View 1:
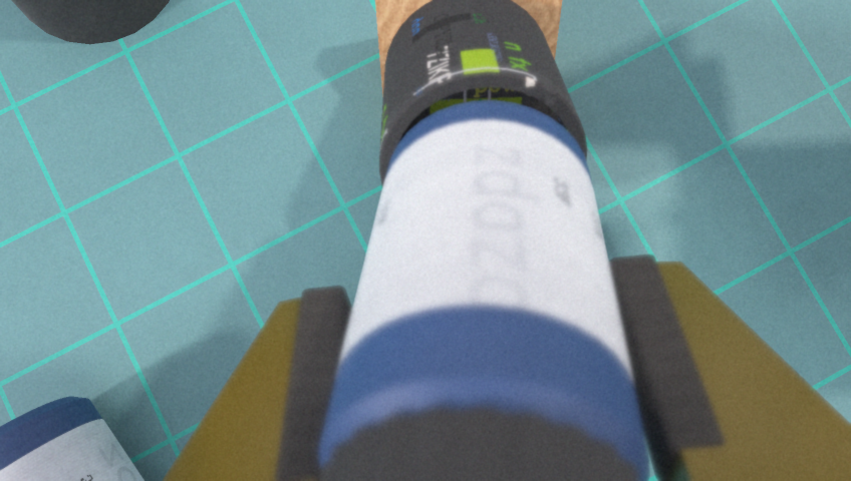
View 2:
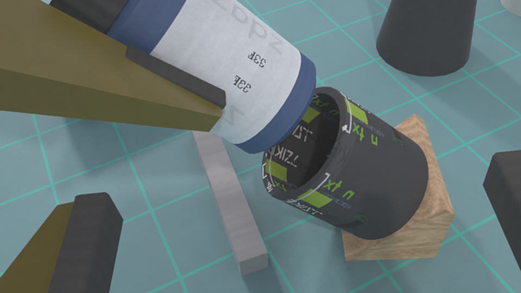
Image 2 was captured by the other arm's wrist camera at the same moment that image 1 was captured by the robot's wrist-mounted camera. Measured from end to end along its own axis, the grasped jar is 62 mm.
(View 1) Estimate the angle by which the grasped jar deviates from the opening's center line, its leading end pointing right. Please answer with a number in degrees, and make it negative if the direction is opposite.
+6

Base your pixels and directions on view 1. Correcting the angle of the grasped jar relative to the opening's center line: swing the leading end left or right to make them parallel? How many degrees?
Left, 6°

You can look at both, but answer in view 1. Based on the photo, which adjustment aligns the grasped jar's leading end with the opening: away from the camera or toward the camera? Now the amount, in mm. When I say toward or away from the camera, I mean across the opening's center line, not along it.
Away, 6 mm

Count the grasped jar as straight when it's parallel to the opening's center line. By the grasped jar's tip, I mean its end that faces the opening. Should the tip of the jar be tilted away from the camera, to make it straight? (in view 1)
No

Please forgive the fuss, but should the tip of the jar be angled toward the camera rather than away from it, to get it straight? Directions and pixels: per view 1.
Yes
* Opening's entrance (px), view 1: (483, 169)
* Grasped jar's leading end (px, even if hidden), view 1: (486, 184)
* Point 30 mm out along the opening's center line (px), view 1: (503, 292)
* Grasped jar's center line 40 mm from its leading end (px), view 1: (481, 406)
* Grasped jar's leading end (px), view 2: (281, 109)
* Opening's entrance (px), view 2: (300, 141)
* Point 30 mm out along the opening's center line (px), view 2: (217, 94)
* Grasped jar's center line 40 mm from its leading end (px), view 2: (160, 22)
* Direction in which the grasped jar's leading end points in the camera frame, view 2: [0.76, 0.50, 0.42]
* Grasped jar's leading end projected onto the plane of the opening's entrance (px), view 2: (313, 128)
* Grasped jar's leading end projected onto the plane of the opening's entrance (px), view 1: (479, 141)
